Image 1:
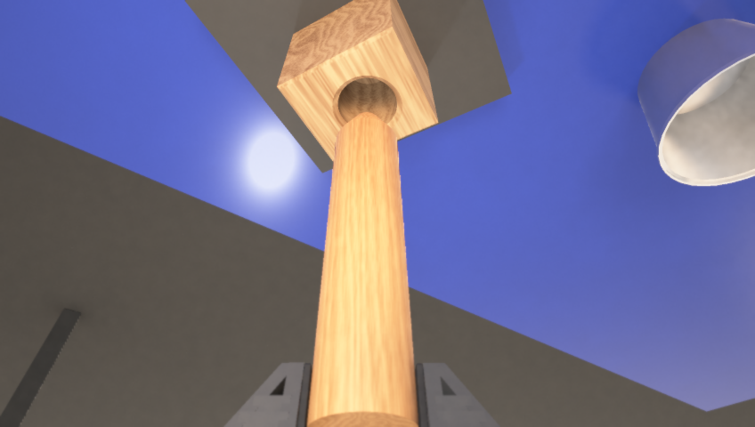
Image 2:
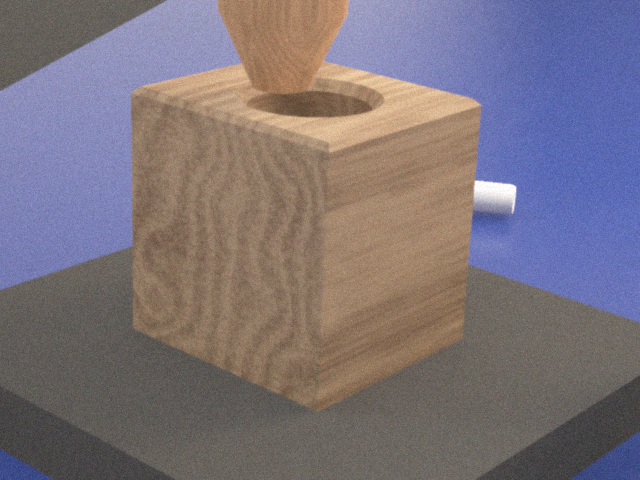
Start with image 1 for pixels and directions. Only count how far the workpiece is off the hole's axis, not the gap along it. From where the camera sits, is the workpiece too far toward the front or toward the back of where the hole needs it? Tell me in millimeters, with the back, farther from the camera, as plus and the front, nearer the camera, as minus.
+5.5 mm

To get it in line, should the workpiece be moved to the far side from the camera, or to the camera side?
To the camera side, 5.5 mm.

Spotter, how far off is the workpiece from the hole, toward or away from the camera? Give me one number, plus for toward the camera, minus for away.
-5.5 mm
